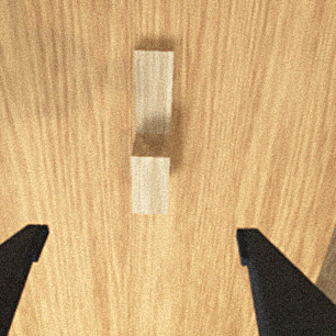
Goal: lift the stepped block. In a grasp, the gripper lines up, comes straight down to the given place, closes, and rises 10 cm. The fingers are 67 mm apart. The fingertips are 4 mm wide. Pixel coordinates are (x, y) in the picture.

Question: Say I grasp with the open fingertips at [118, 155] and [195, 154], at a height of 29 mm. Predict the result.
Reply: It's held firmly, and lifts cleanly.
